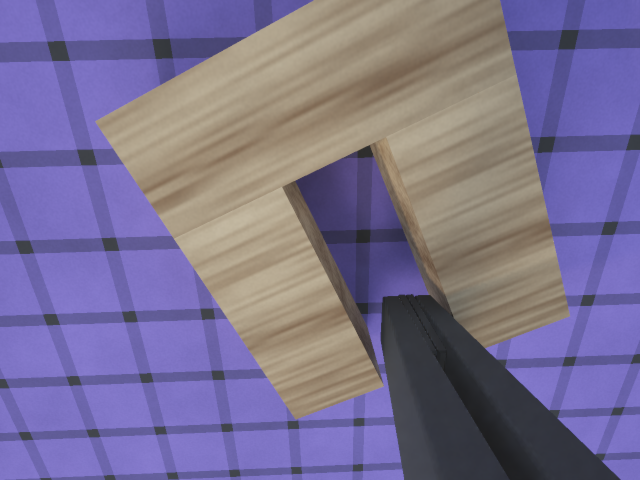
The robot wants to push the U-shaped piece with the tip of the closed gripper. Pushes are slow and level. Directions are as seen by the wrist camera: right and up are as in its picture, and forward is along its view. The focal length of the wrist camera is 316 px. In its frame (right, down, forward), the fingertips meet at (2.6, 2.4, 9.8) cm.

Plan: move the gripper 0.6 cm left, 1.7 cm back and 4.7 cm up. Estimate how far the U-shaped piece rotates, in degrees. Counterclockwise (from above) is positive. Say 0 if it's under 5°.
21

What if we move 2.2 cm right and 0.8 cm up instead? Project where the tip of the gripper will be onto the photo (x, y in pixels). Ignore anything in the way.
(472, 289)
